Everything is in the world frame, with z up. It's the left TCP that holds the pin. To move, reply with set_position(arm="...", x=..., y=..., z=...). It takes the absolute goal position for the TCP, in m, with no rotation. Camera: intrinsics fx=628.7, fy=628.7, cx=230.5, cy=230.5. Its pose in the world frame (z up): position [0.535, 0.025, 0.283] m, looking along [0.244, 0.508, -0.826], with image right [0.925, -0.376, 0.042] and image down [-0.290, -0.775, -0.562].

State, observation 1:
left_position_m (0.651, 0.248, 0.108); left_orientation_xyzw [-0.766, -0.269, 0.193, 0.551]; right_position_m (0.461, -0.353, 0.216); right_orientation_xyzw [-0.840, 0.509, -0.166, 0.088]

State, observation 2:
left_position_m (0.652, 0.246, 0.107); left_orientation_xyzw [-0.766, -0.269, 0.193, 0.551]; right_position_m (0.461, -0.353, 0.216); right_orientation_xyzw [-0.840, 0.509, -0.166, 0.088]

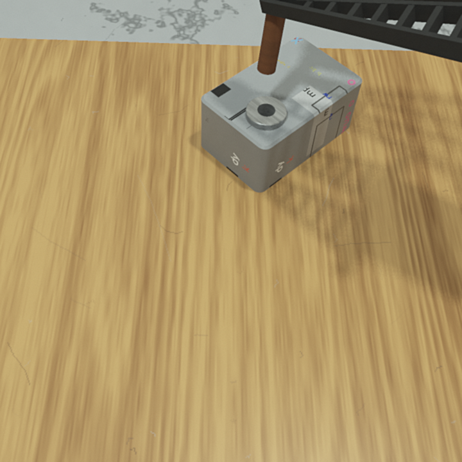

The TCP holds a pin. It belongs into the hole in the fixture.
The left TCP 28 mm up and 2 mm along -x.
set_position(arm="left", x=0.650, y=0.246, z=0.135)
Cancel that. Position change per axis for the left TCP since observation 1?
(0.001, -0.002, -0.001)
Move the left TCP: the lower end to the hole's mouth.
set_position(arm="left", x=0.654, y=0.244, z=0.080)
